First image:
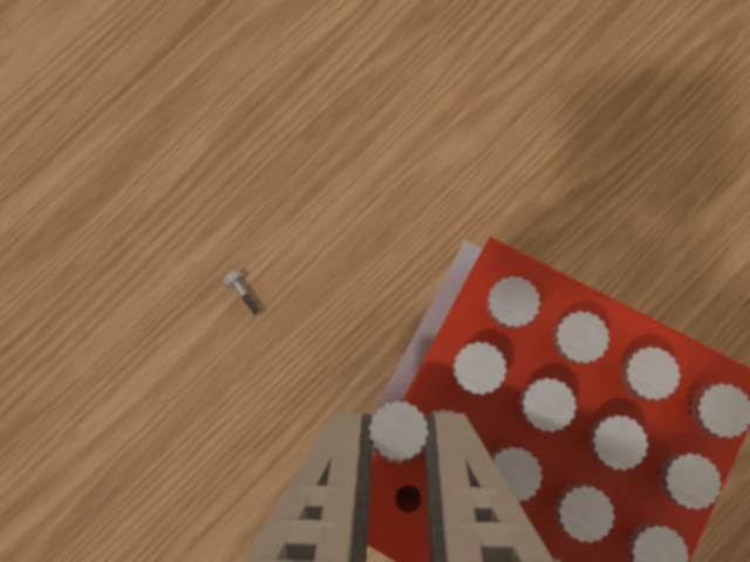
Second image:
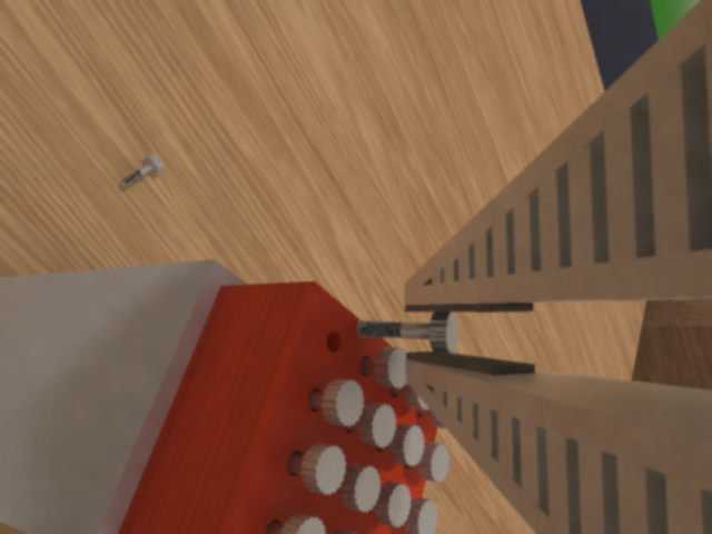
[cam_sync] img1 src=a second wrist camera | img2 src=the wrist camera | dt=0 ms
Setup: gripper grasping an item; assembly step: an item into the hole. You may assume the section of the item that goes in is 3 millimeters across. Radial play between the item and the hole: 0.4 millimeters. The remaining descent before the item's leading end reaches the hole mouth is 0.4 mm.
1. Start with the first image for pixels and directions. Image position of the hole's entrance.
[408, 498]

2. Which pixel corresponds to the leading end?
[394, 449]

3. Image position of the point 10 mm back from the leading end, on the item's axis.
[396, 438]

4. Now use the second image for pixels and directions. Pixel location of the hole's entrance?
[333, 341]

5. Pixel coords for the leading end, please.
[360, 328]

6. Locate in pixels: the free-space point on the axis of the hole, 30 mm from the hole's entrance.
[496, 345]

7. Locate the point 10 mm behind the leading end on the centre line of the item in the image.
[412, 330]

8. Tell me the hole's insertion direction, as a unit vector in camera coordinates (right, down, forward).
[-0.80, 0.05, 0.60]

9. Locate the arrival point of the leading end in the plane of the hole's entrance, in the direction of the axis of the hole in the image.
[358, 328]

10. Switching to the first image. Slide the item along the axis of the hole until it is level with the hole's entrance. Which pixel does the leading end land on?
[394, 449]

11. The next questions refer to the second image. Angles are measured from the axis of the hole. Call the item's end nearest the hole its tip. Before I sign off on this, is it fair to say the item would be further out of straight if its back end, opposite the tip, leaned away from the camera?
Yes

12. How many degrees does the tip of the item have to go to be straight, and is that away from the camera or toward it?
12.2°, away from the camera

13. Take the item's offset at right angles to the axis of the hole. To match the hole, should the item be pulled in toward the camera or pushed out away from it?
Pulled in

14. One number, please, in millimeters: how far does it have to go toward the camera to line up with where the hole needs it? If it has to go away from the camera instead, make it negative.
+6.9 mm

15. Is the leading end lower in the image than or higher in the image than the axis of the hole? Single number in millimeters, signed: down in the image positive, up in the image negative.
-2.4

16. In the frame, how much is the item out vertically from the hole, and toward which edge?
2.4 mm, toward the top edge

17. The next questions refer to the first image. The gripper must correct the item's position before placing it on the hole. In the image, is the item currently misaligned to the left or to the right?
To the left

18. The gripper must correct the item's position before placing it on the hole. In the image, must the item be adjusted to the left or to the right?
To the right

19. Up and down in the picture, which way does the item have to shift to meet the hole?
Down

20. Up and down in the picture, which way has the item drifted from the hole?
Up
